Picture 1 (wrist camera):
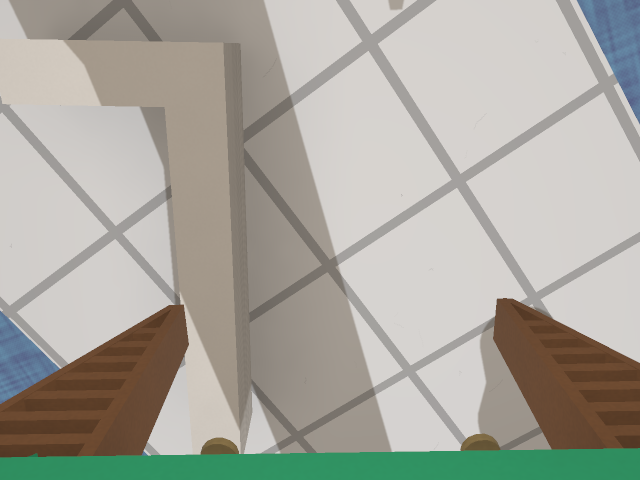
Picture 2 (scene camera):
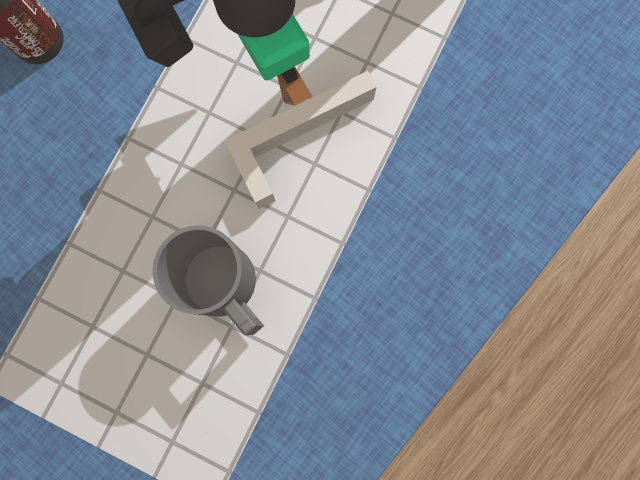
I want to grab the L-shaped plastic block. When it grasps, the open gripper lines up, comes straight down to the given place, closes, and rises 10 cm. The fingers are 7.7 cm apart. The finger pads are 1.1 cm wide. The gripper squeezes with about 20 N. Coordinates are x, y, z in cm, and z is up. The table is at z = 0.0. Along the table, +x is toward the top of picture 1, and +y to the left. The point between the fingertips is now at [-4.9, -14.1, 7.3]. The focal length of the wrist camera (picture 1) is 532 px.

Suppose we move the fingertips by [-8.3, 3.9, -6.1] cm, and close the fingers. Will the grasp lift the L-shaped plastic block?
Yes

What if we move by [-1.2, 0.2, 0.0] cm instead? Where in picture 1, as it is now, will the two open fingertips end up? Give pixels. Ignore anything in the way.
[180, 364] and [480, 359]

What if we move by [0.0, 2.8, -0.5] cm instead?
[84, 314] and [380, 308]

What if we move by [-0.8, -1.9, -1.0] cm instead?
[266, 333] and [550, 328]
